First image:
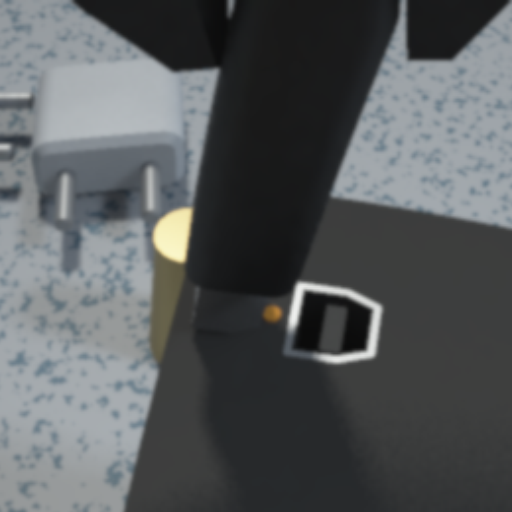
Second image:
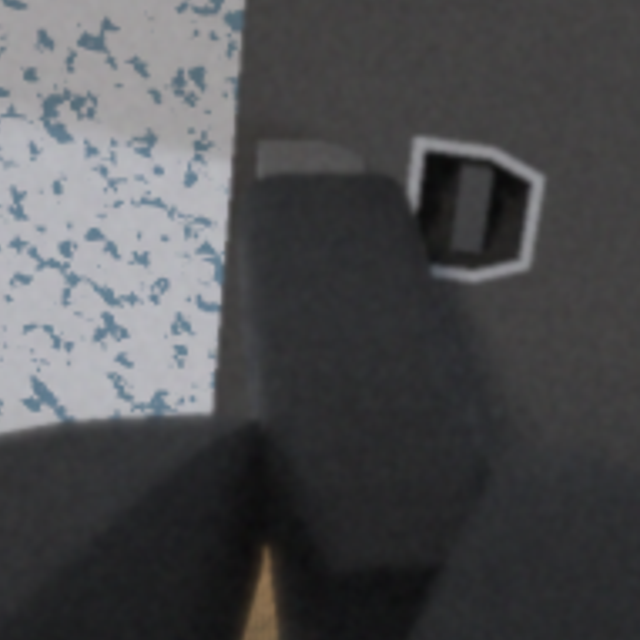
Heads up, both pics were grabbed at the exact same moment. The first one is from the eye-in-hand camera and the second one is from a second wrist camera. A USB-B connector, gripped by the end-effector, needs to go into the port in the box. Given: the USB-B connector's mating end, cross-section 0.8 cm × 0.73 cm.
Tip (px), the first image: (228, 302)
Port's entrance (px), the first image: (334, 324)
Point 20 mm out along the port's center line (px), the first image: (354, 197)
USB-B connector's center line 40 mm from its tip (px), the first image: (302, 33)
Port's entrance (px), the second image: (471, 213)
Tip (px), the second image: (310, 191)
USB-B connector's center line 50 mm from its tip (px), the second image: (393, 614)
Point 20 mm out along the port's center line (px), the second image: (477, 325)
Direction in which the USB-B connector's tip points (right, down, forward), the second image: [-0.22, -0.59, 0.78]
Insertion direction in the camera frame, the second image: [-0.09, -0.52, 0.85]
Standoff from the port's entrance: 0.8 mm
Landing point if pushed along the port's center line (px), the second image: (310, 187)
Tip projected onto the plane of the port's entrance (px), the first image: (228, 307)
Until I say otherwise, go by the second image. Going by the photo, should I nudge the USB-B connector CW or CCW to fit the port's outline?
Nudge it 6° CW.
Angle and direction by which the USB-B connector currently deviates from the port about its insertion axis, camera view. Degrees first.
6° counterclockwise
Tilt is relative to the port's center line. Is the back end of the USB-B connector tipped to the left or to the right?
right
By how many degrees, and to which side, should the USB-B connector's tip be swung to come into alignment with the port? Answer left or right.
8 degrees, right
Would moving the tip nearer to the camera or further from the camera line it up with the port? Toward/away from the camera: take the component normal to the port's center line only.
Further
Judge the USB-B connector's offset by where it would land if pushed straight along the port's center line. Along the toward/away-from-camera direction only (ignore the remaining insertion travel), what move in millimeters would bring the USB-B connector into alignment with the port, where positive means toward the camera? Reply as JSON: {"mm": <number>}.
{"mm": -1.1}
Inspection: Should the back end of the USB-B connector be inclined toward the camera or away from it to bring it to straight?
The back end should be inclined 5° toward the camera.
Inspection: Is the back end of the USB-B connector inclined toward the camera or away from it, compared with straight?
The back end is inclined 5° away from the camera.
